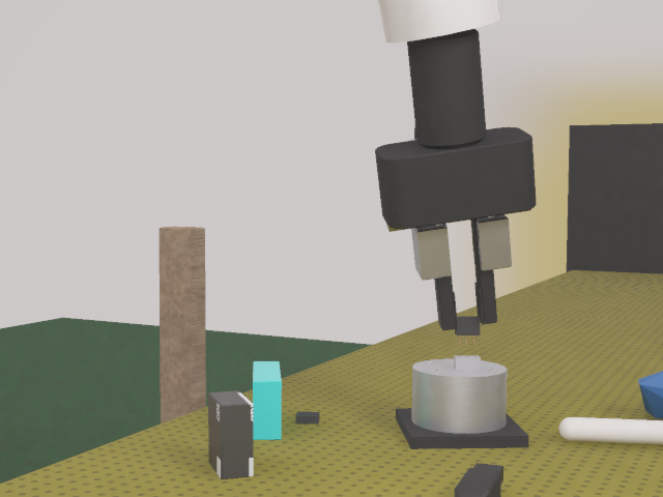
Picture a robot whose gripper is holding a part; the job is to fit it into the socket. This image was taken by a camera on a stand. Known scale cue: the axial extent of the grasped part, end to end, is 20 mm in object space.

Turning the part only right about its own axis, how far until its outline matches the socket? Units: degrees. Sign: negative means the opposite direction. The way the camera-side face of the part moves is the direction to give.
0

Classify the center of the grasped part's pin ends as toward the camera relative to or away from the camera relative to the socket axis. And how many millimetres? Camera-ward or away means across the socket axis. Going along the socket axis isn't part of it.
Can't tell exactly from this view: probably between 8.0 mm toward and 9.0 mm away. I'd look again from closer, or from another side.
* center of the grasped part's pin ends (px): [467, 346]
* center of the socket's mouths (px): [467, 356]
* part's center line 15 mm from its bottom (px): [467, 324]
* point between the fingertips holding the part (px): [467, 323]
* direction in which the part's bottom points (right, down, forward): [-0.01, 1.00, 0.07]
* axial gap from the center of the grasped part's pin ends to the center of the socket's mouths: 7.0 mm
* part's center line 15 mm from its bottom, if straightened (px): [467, 324]
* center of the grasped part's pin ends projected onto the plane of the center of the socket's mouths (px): [467, 356]
